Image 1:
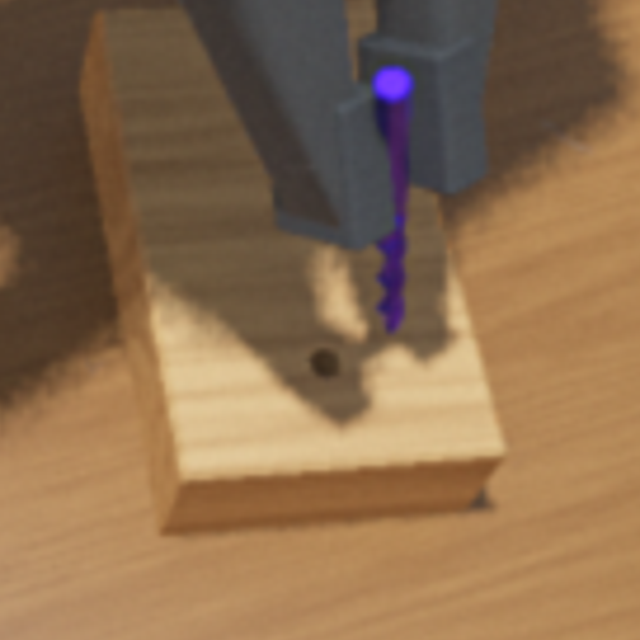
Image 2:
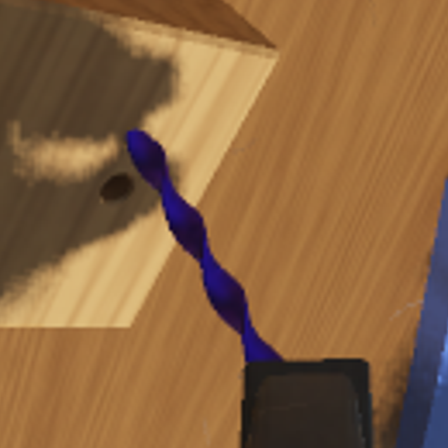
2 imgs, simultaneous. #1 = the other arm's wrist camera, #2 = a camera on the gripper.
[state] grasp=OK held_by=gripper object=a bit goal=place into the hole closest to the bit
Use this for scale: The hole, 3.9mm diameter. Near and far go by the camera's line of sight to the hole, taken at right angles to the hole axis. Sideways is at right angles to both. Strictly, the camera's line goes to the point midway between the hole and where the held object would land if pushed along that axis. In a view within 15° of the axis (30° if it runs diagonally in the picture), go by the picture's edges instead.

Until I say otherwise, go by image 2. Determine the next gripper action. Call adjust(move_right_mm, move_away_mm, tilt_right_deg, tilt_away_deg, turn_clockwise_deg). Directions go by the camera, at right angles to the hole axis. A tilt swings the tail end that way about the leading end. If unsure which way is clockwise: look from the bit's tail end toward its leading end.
adjust(-5.6, 7.4, 12, -10, 0)
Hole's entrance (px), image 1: (325, 360)
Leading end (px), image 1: (389, 320)
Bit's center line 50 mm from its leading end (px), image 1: (391, 128)
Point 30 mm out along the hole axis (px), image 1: (388, 237)
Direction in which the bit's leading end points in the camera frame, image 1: [0.20, 0.41, 0.89]
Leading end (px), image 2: (136, 135)
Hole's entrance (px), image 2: (117, 189)
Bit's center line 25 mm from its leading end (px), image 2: (244, 326)
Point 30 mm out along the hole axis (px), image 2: (272, 362)
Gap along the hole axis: 2.4 mm
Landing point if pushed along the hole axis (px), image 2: (125, 122)
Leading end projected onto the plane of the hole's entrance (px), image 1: (384, 329)
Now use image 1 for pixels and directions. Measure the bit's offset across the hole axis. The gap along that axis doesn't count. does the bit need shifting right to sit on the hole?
no
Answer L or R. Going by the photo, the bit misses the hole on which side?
R
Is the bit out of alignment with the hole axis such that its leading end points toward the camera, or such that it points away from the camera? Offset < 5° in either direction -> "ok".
Away
